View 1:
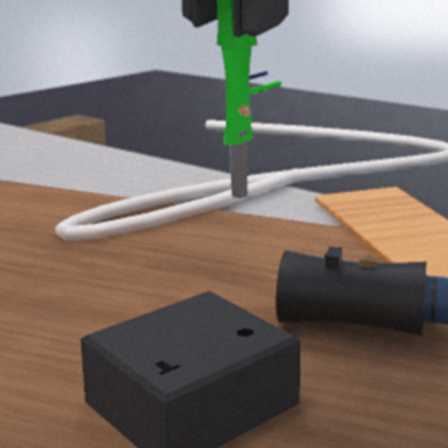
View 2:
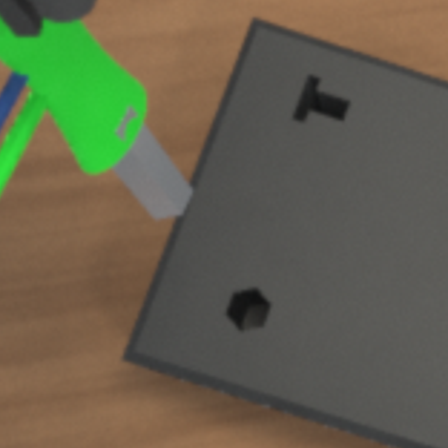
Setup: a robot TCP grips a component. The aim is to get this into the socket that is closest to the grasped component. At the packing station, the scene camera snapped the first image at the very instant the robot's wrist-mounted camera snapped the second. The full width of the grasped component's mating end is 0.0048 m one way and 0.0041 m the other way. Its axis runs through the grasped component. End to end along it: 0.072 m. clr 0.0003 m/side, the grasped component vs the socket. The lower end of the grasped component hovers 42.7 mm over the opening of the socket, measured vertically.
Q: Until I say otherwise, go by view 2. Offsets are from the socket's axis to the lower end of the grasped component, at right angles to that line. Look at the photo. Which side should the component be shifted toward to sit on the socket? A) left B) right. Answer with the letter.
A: B

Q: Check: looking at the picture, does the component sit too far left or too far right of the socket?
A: Too far left

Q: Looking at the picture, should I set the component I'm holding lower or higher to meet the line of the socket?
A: lower

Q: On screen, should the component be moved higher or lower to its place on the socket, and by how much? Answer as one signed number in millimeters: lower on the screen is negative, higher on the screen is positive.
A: -5.5 mm

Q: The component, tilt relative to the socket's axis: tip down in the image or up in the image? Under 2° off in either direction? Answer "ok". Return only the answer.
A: Down

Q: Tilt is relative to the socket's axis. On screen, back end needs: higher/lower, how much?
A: Lower, 10.2°

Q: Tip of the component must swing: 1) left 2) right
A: 1

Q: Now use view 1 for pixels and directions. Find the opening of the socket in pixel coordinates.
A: (245, 332)

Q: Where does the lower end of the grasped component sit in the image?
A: (239, 194)

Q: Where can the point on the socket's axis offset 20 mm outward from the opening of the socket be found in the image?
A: (244, 266)

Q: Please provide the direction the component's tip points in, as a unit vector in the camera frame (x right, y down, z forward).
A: [-0.03, 0.88, 0.47]

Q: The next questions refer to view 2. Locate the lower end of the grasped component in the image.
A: (167, 196)

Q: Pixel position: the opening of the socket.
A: (248, 309)

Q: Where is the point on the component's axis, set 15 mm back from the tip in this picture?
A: (115, 129)

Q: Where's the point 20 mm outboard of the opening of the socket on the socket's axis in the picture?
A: (225, 288)

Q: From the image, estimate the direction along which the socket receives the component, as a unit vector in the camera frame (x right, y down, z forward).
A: [-0.11, 0.20, 0.97]

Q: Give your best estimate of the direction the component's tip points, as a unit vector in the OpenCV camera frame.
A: [0.01, 0.37, 0.93]

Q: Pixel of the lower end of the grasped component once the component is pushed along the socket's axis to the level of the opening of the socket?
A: (230, 262)

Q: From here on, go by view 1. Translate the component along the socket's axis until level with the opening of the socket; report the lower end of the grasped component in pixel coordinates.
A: (241, 343)

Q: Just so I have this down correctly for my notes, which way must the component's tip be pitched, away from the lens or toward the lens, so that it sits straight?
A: Toward

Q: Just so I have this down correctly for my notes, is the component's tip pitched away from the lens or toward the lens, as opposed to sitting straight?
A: Away
